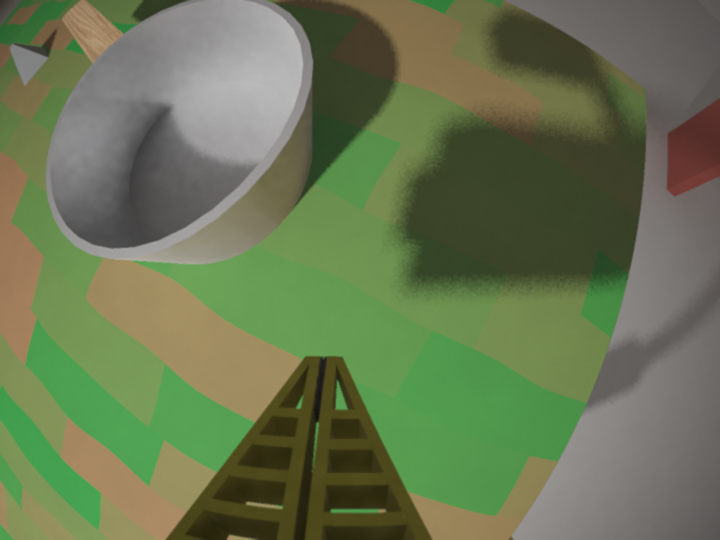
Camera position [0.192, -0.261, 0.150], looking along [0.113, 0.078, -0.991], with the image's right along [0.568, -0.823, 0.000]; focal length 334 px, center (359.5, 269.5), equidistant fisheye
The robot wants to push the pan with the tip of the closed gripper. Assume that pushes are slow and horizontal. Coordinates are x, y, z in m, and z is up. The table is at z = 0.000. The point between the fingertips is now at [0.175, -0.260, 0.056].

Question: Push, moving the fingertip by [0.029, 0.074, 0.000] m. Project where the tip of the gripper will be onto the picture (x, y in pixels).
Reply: [199, 154]

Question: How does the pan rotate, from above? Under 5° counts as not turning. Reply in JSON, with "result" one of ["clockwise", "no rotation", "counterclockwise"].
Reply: {"result": "no rotation"}

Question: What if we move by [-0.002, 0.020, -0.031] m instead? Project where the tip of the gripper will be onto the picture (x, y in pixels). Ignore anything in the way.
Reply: [286, 326]

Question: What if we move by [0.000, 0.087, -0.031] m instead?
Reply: [171, 227]

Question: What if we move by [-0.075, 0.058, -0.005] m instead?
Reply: [98, 414]
